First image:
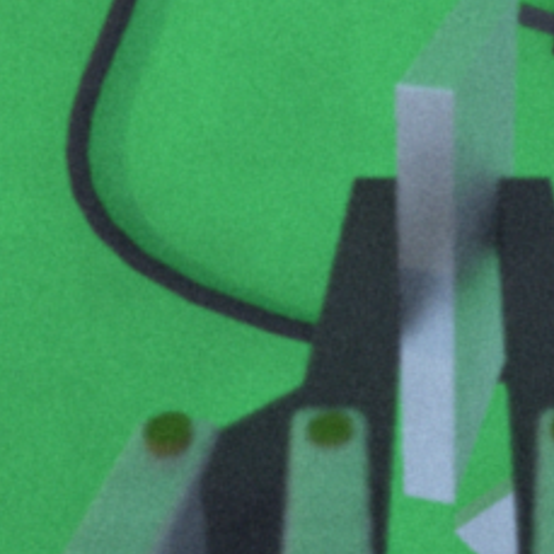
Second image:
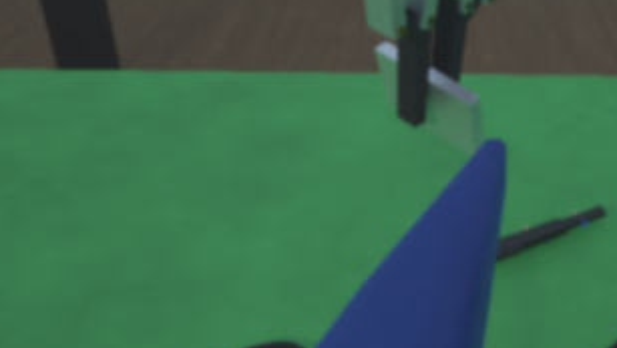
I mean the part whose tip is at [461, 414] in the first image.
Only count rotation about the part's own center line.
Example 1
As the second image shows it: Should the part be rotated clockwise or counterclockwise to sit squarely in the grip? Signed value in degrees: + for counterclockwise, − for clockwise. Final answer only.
-15
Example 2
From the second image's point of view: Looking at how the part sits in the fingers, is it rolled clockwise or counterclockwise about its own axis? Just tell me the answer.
counterclockwise
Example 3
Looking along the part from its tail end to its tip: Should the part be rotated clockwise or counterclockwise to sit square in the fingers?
counterclockwise
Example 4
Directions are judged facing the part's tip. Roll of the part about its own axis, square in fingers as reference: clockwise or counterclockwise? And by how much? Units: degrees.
15 degrees counterclockwise
